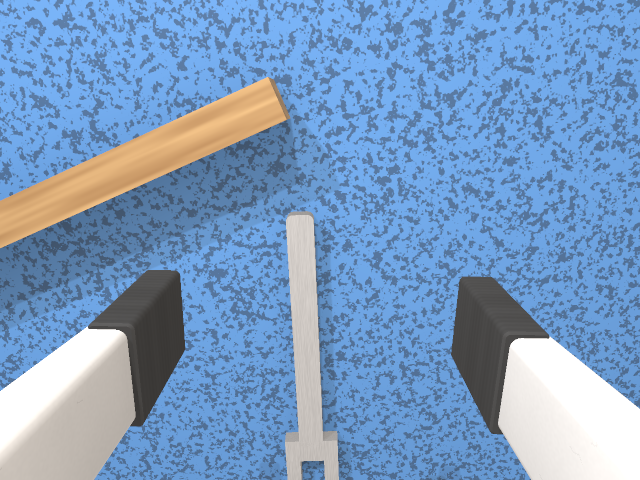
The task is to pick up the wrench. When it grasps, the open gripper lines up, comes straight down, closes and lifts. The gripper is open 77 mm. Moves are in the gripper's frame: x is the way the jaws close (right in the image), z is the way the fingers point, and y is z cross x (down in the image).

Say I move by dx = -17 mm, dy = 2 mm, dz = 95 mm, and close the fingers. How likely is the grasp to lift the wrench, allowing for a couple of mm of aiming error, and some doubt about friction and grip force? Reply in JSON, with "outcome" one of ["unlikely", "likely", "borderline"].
{"outcome": "likely"}
